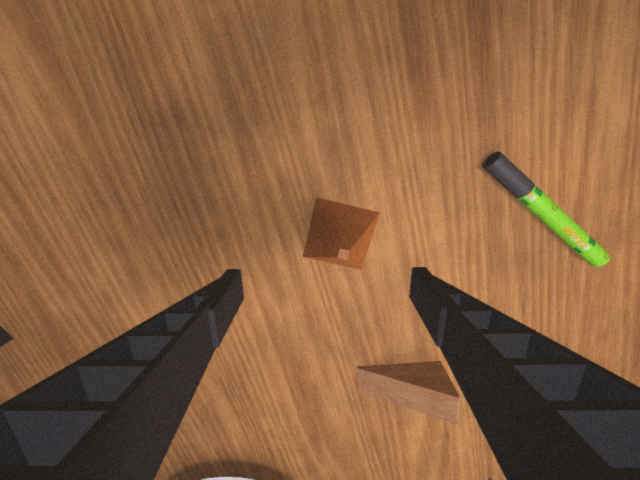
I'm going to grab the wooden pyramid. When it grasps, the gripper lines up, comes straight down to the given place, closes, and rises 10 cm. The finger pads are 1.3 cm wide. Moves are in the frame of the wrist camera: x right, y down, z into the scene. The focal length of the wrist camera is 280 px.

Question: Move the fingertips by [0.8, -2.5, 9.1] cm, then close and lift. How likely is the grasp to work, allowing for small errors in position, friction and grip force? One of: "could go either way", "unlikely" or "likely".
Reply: could go either way
